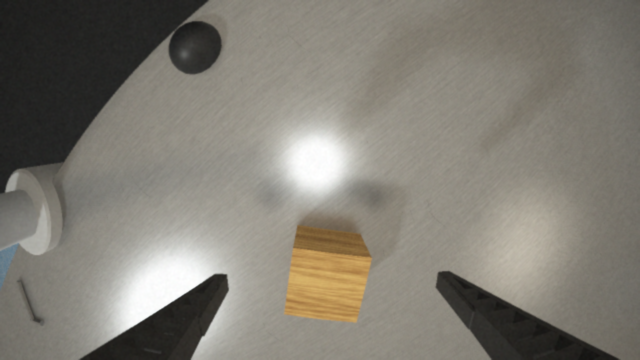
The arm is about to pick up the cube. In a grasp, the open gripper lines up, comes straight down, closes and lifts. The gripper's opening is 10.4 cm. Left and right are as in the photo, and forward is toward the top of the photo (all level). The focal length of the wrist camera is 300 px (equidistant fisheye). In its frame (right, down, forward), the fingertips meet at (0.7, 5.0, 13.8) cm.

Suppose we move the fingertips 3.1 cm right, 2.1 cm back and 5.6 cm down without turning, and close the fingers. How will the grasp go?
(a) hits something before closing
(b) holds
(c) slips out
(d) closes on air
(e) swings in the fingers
a

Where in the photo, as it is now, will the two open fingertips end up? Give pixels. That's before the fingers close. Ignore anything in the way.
(297, 273) and (443, 268)

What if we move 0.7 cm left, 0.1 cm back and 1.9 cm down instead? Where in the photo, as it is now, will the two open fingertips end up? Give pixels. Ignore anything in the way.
(225, 268) and (412, 268)

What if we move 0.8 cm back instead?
(230, 296) and (434, 293)
